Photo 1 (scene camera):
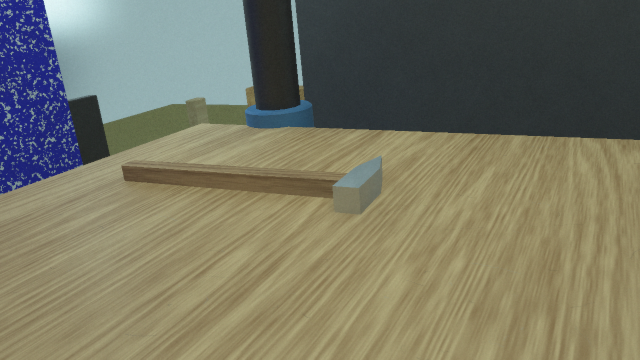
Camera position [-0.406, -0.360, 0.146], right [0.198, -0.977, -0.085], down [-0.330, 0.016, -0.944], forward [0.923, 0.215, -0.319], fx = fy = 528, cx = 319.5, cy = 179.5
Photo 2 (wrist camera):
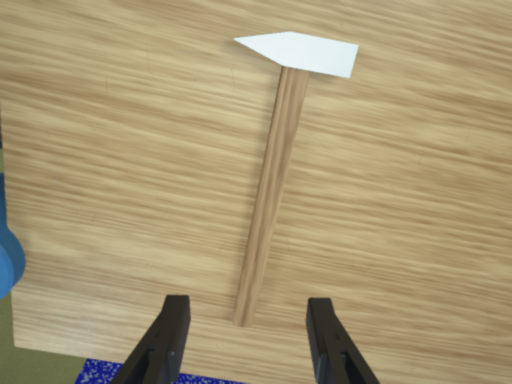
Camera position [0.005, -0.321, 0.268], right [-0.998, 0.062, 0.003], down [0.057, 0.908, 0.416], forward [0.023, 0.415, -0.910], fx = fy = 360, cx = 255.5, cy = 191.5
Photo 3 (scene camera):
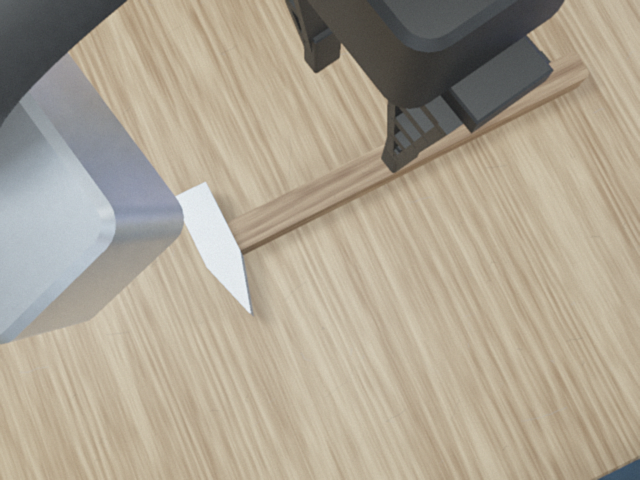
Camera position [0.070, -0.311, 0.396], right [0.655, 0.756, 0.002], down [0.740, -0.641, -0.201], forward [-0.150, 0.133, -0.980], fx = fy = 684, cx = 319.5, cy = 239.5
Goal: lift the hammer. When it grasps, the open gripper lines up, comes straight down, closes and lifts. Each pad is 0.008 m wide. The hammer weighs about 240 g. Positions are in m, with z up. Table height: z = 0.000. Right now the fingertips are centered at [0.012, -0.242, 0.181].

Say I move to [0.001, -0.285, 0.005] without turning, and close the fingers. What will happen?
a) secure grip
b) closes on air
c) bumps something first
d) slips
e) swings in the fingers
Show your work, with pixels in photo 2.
Open fingertips: [237, 82] and [288, 83]
Their height above the table: 0.005 m
Way in: a finger hits the hammer at [290, 78].
Answer: c
